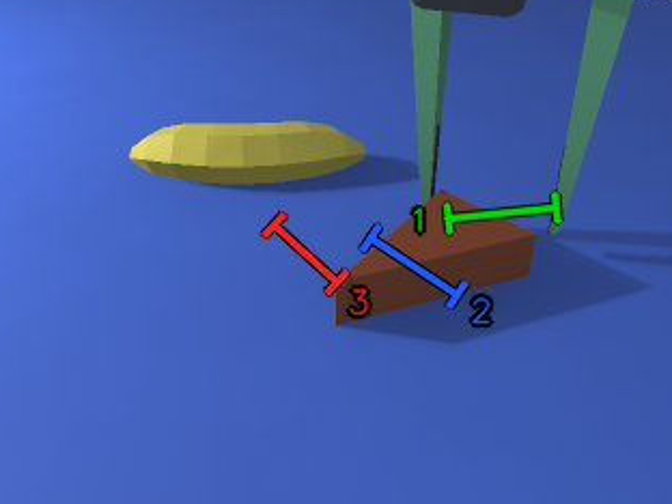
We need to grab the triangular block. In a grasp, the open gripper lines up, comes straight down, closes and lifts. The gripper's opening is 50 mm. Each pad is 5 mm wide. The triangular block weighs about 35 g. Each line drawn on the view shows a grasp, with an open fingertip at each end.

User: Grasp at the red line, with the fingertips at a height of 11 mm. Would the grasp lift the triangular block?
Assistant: No.
